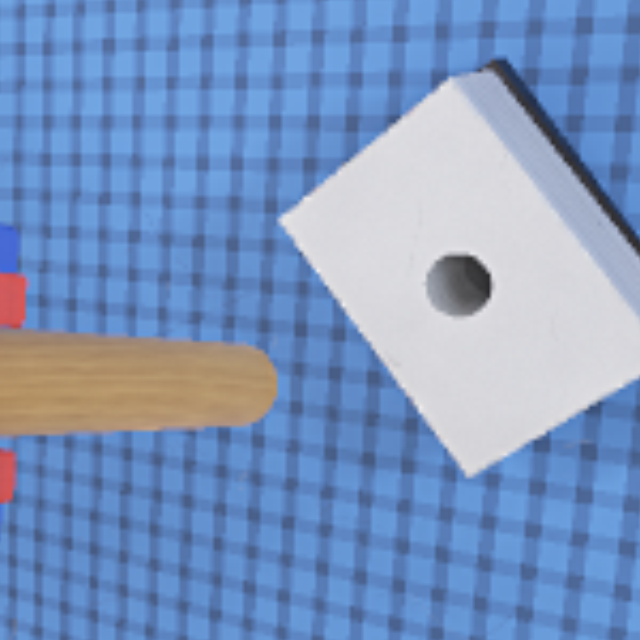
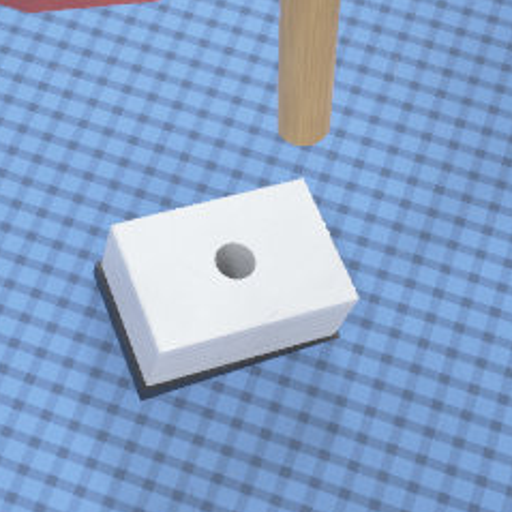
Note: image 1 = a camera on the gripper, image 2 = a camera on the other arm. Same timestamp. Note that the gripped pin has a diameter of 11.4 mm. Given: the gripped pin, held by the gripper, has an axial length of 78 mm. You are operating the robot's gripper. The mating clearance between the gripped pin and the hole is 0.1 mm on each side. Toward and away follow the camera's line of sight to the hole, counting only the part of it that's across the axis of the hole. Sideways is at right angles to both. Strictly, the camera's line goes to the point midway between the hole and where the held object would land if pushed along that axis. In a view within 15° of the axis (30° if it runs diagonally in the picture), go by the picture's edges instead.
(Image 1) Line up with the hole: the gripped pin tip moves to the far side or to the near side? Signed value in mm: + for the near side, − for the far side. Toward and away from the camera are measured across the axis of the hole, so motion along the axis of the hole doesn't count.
6.2
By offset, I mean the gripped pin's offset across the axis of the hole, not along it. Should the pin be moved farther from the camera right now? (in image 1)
No
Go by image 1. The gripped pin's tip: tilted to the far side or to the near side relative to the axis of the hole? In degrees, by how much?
7.0° to the far side
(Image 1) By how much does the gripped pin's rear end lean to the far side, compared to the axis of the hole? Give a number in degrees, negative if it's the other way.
-7.0
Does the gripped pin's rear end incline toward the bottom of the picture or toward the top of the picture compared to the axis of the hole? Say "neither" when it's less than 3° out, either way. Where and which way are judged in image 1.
up
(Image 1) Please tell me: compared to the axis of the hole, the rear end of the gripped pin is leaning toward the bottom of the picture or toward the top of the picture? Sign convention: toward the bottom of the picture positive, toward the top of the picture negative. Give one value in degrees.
-11.8
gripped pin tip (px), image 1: [238, 384]
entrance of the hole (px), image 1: [458, 285]
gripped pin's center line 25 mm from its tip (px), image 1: [151, 383]
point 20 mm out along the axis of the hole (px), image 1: [420, 306]
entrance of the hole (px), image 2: [235, 260]
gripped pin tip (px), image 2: [303, 124]
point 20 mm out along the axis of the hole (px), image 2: [251, 224]
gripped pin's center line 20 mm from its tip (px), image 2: [306, 61]
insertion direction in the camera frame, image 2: [-0.10, 0.42, 0.90]
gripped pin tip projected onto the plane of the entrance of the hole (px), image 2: [231, 281]
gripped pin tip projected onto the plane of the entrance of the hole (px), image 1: [420, 288]
